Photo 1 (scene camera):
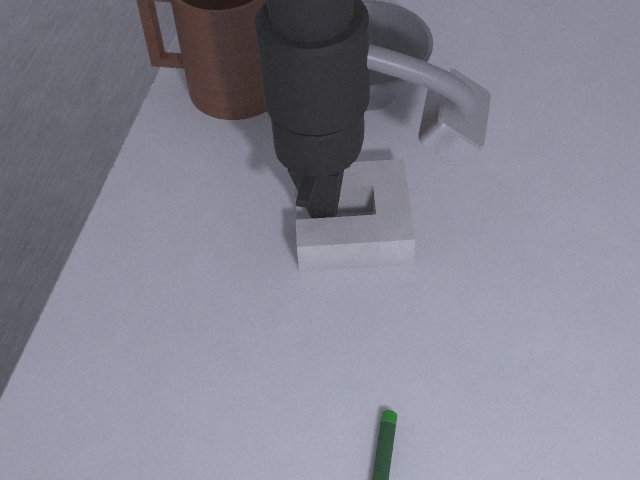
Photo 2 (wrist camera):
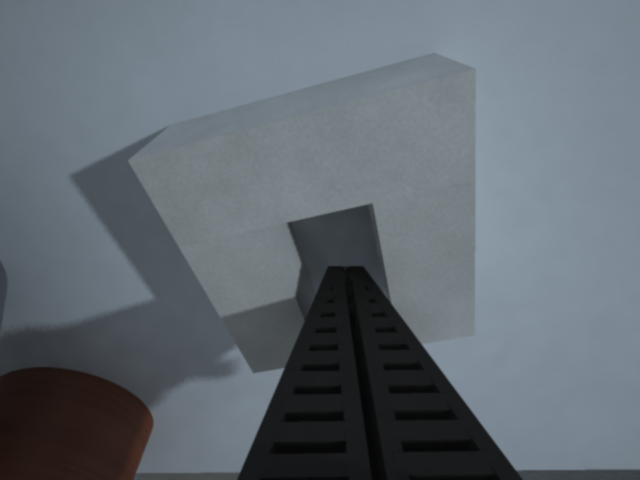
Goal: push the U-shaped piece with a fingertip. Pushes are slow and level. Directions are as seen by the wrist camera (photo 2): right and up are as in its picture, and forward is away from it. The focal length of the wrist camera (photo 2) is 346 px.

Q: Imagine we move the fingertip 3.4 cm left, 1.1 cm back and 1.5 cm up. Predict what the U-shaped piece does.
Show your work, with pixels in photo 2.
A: The push goes from (344, 284) to (234, 239).
In photo 2, it goes mostly left.
The center of mass is at (328, 224).
The push's line passes below the center of mass.
Pushing left, below the center of mass, turns it clockwise.
Answer: It slides, and turns clockwise by about 30° (seen from above).

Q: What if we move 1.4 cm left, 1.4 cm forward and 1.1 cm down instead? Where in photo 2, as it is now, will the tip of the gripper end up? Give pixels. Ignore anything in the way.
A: (303, 309)

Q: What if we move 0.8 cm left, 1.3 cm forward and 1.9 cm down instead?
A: (320, 332)

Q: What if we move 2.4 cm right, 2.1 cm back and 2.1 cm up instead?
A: (437, 217)

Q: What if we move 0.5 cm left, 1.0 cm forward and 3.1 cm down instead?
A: (329, 367)

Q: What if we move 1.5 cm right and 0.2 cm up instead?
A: (389, 279)
